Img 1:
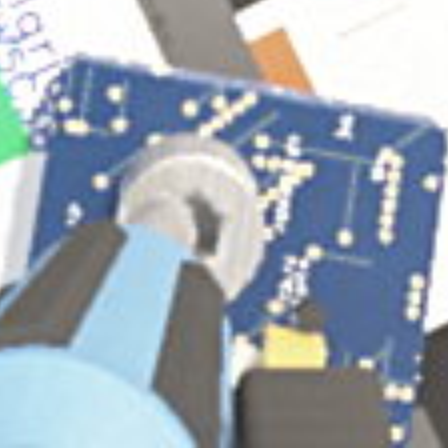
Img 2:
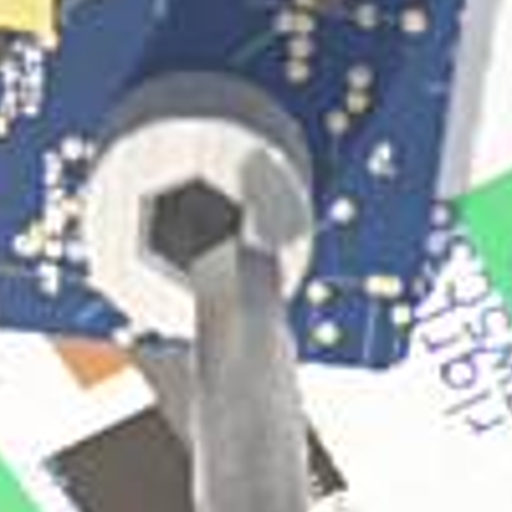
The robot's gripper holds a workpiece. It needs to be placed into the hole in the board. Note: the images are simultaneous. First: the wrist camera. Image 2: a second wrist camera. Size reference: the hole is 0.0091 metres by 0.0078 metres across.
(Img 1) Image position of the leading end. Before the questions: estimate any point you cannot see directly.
[164, 225]

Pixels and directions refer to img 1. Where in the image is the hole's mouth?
[190, 233]

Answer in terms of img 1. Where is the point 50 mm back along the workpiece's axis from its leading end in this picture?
[143, 279]

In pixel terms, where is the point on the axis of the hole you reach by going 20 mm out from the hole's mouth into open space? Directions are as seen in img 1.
[194, 287]

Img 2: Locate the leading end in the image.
[238, 277]

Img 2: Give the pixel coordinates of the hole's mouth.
[196, 233]

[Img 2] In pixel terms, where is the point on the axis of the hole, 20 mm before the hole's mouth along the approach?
[186, 340]

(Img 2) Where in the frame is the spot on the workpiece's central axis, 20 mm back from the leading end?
[249, 434]

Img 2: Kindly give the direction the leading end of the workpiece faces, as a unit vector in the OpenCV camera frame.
[-0.09, -0.75, 0.65]

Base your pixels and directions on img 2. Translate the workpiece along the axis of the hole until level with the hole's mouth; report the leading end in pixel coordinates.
[239, 256]

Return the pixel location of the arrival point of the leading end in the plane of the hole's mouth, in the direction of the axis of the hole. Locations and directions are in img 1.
[164, 215]

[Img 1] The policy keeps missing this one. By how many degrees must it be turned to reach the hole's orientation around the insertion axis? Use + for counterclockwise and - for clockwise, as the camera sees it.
-10°

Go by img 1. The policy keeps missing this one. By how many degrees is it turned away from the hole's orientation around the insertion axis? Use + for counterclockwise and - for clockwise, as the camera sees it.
10°

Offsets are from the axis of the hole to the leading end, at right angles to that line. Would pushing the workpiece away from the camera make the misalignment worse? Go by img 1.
No

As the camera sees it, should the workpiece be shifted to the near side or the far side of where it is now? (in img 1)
the far side

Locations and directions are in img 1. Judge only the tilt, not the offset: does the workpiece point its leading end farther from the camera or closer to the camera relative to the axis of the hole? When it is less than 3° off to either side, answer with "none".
farther

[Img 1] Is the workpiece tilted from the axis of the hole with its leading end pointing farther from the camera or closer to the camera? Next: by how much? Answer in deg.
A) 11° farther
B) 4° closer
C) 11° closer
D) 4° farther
A
